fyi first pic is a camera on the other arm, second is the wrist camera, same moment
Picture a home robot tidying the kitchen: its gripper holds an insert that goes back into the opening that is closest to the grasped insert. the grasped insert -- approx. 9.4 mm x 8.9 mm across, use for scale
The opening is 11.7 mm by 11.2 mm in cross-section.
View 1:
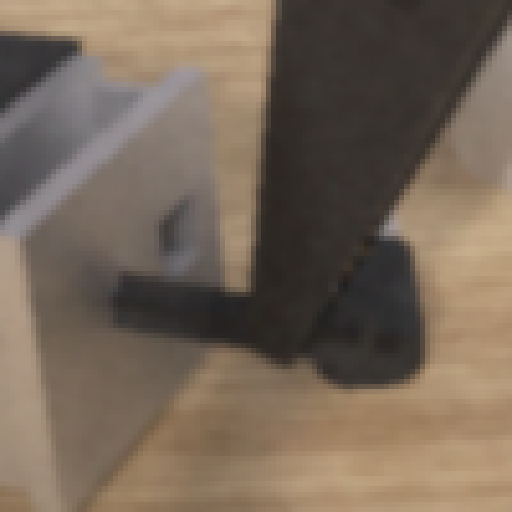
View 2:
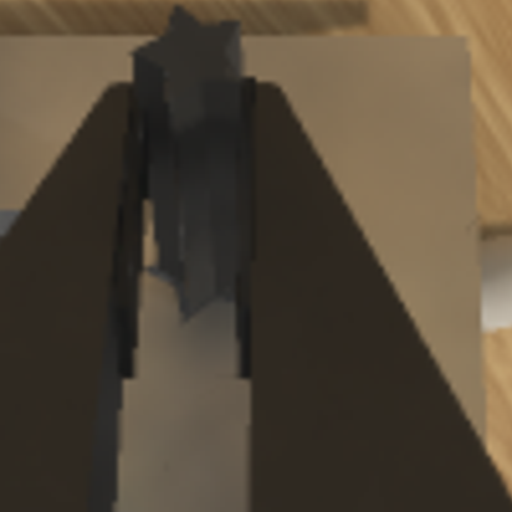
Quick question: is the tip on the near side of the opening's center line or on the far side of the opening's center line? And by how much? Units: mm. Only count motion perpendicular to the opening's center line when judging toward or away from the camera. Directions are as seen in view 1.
near side, 0.4 mm

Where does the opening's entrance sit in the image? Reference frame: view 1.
(122, 299)

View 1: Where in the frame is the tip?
(121, 300)

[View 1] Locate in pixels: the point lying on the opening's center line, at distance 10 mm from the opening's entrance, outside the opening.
(176, 308)

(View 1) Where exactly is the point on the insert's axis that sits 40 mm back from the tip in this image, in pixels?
(346, 336)

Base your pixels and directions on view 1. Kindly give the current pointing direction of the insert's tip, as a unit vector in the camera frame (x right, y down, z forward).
[-0.94, -0.08, 0.33]

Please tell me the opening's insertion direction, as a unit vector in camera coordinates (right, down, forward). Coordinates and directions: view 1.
[-0.94, -0.08, 0.33]

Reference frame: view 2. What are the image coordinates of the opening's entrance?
(203, 269)

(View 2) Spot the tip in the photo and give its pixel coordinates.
(207, 269)

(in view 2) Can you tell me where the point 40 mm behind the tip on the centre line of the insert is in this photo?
(193, 72)

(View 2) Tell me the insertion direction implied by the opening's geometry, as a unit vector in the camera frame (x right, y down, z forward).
[0.00, 0.46, 0.89]

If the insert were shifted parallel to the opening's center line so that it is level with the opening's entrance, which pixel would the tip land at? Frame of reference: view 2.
(207, 269)

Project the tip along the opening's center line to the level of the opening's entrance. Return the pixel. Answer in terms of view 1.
(120, 300)

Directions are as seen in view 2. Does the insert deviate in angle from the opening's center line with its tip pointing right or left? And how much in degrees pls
0.0 deg
